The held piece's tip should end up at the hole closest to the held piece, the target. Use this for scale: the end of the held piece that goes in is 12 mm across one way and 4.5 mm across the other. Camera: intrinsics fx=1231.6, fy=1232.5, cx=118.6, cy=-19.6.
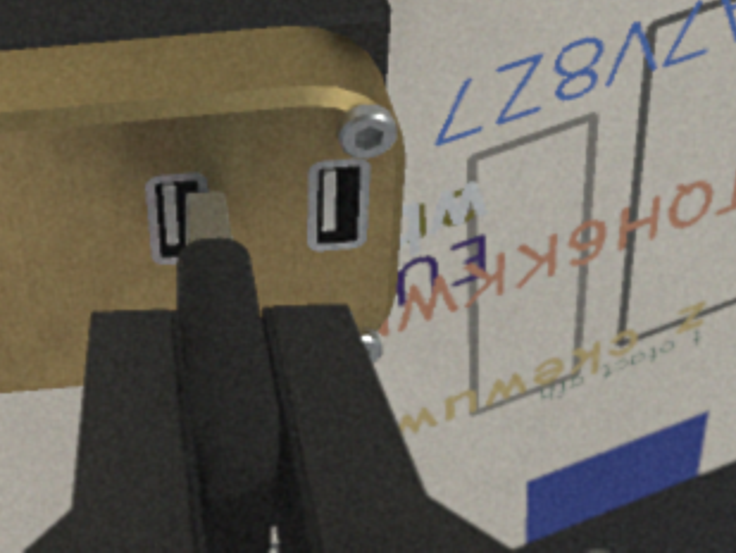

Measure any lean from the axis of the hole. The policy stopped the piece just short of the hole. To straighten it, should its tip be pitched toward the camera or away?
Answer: Its tip should be pitched toward the camera.

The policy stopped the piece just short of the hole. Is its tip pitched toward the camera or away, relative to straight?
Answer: Its tip is pitched away from the camera.

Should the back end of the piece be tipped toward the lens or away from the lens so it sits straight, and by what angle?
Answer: Away from the lens, 11°

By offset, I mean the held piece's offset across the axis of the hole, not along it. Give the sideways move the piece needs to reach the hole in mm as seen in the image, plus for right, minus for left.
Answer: -2.8 mm

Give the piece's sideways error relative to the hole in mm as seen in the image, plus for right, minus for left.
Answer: +2.8 mm

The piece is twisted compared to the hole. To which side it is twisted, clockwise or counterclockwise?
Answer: Clockwise

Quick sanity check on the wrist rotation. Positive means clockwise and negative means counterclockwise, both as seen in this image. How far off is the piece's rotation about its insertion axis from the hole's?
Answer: 4°

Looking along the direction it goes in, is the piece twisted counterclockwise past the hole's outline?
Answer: No.
